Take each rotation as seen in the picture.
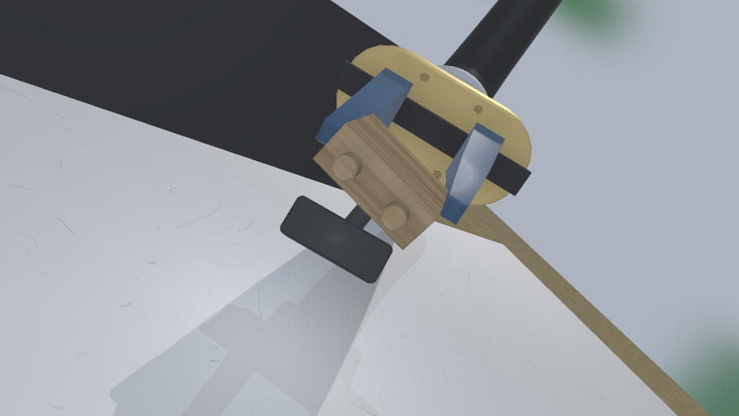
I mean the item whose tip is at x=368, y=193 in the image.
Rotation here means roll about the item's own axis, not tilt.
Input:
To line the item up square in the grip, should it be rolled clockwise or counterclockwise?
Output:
Counterclockwise
